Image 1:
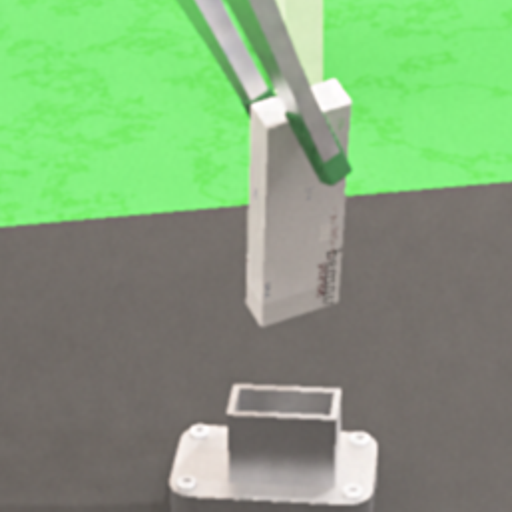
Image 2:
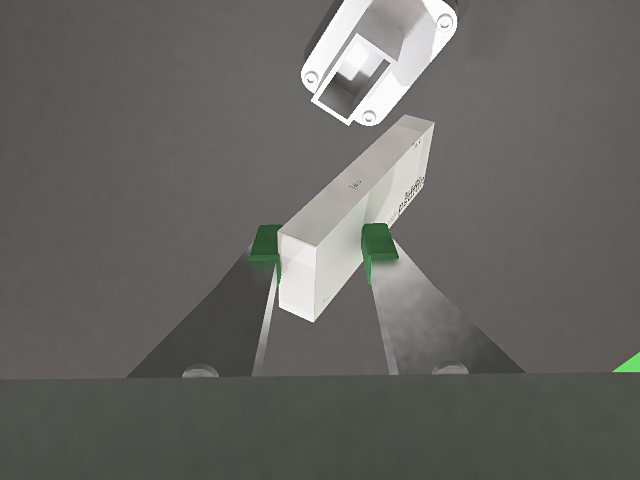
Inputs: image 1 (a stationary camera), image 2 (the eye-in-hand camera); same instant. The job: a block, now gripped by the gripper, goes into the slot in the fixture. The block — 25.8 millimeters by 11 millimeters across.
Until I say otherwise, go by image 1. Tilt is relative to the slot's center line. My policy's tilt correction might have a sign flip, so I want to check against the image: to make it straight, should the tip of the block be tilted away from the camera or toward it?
The tip should be tilted toward the camera.
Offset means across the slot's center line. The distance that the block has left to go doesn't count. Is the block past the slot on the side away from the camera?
Yes
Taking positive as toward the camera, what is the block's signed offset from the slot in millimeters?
-30.2 mm
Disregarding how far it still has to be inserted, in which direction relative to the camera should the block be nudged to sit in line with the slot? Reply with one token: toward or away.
toward
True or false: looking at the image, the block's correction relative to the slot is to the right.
False
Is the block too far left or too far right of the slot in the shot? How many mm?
Right, 2.4 mm
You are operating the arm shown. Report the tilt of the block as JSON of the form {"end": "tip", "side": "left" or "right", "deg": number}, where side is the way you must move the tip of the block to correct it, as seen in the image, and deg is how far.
{"end": "tip", "side": "right", "deg": 2}
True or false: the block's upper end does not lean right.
false
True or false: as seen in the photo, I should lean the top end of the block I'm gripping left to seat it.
True
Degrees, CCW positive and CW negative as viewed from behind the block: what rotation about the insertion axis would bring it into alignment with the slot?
-31°
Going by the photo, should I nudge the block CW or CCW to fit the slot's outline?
Nudge it 31° CW.
